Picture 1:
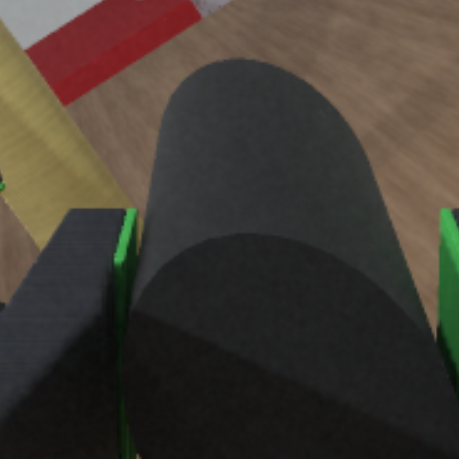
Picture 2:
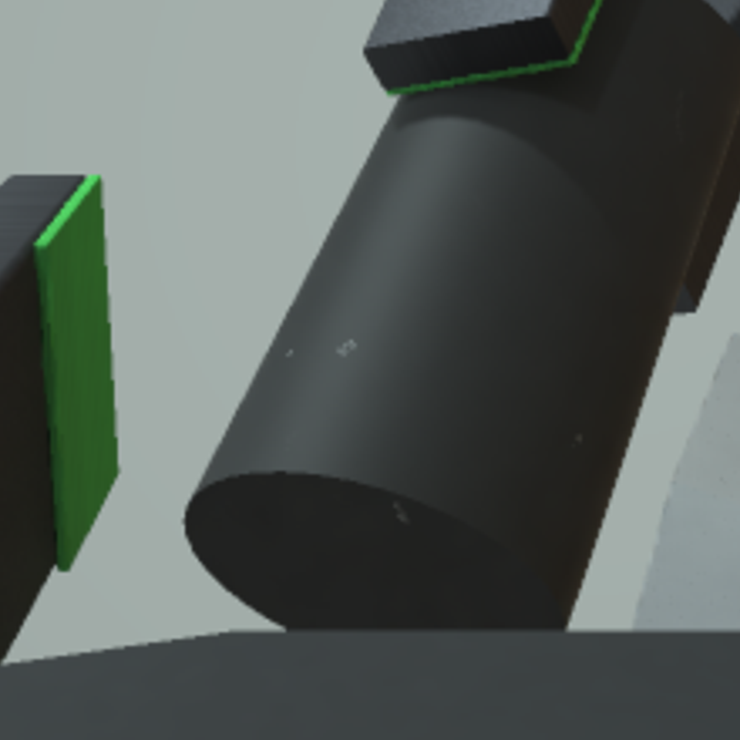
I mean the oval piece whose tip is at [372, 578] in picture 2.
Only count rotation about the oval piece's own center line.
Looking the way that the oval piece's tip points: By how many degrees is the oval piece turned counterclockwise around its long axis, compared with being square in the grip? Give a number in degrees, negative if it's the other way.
30.9

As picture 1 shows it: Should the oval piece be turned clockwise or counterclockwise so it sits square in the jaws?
Clockwise

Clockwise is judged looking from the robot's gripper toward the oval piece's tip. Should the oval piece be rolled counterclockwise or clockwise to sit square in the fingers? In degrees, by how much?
Clockwise, 30.9°

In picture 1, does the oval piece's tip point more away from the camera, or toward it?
Away

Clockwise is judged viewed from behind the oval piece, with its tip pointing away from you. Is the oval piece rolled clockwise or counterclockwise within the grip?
Counterclockwise
